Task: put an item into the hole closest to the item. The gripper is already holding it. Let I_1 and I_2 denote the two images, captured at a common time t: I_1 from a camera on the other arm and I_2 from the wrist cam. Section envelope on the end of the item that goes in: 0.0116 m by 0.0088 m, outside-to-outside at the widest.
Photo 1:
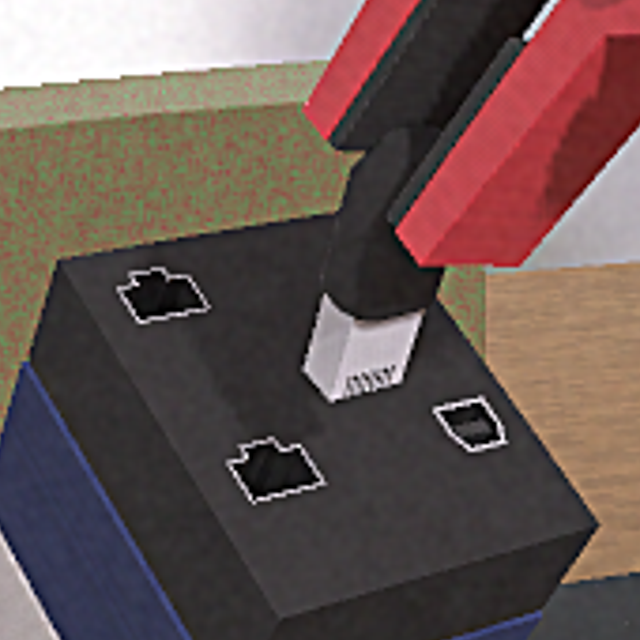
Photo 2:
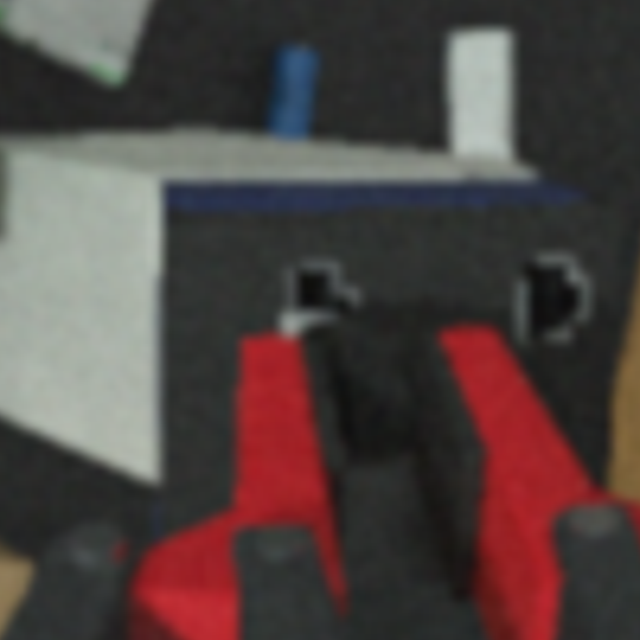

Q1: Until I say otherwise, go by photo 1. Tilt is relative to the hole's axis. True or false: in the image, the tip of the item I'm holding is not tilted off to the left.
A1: True

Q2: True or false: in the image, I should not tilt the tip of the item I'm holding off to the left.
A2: False

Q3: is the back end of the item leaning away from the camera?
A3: yes

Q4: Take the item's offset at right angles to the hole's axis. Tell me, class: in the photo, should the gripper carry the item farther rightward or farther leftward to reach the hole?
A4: It should carry it farther leftward.

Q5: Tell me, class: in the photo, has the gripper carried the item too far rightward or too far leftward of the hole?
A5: It has carried it too far rightward.

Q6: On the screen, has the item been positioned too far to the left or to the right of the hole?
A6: It has been positioned too far to the right.
